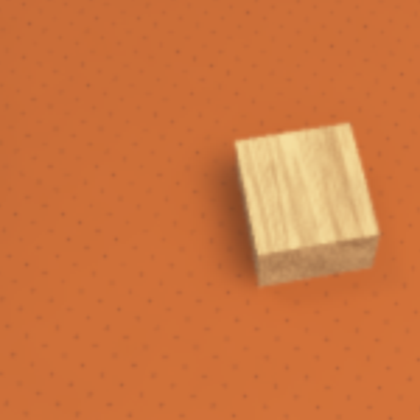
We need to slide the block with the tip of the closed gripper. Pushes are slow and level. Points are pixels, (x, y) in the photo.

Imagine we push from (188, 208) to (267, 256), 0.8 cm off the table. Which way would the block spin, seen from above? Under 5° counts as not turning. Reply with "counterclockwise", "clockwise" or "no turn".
counterclockwise

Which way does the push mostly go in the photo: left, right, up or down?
right
